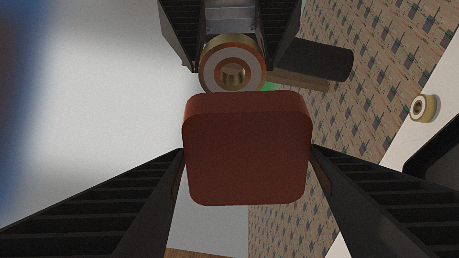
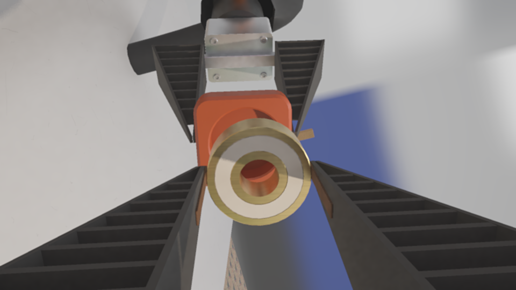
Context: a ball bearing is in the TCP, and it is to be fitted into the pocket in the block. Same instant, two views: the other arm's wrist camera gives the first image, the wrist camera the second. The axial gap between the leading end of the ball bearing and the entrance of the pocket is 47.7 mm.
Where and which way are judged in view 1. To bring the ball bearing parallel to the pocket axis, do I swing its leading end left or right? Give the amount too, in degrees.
0°

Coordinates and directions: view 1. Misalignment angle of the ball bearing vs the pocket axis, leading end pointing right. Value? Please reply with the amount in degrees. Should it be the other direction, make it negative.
0

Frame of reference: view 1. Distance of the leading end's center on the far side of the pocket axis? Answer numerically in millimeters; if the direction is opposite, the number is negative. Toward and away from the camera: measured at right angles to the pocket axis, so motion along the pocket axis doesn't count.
-6.4

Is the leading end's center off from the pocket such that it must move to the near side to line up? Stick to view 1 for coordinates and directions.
no

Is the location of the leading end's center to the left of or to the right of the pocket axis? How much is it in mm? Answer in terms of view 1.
2.9 mm left

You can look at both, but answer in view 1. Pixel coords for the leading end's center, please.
(232, 74)

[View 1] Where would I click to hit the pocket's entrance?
(242, 139)

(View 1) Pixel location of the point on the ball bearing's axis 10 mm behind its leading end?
(232, 66)

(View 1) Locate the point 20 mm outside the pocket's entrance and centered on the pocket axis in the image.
(240, 113)

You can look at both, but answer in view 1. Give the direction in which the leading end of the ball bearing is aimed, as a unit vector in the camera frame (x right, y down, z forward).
[0.01, 0.58, -0.81]

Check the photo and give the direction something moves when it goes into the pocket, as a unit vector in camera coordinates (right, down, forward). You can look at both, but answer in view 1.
[0.01, 0.58, -0.81]

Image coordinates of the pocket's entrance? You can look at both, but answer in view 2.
(246, 144)

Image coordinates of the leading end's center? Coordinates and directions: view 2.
(257, 165)

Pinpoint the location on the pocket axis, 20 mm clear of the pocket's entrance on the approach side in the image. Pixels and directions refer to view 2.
(247, 157)

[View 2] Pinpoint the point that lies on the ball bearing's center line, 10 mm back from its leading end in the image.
(258, 174)

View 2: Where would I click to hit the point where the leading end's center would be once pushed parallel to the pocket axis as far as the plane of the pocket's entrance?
(252, 132)

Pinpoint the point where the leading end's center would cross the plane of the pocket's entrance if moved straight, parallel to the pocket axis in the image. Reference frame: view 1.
(234, 127)

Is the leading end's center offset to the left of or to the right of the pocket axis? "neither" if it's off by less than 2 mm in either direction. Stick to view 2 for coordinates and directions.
right

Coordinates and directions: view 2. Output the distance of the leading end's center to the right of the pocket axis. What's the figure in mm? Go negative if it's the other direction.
3.5
